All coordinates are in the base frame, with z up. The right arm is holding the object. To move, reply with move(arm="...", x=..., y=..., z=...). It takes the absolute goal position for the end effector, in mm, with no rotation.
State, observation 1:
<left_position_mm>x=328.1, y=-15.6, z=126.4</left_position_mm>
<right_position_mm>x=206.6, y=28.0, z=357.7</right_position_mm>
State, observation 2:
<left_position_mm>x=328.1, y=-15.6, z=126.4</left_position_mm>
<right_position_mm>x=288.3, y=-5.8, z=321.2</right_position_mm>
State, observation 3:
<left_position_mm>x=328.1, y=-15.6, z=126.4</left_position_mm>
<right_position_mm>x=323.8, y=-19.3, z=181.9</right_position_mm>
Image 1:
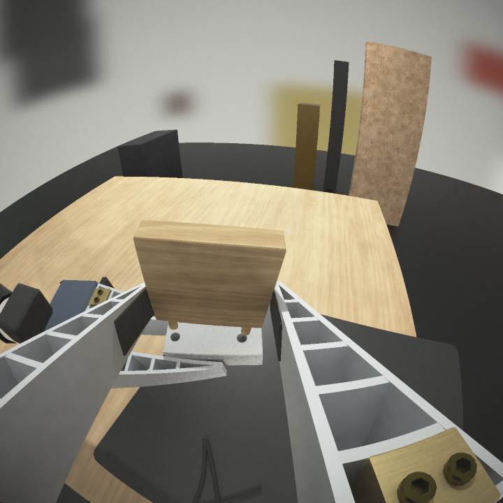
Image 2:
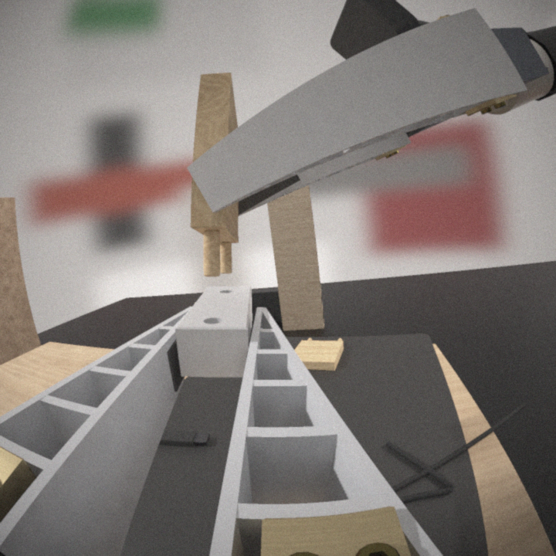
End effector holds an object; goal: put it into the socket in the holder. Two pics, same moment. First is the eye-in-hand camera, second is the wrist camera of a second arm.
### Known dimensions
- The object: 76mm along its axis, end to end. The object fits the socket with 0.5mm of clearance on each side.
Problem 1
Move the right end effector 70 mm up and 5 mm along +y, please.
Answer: move(arm="right", x=323.8, y=-14.3, z=251.9)
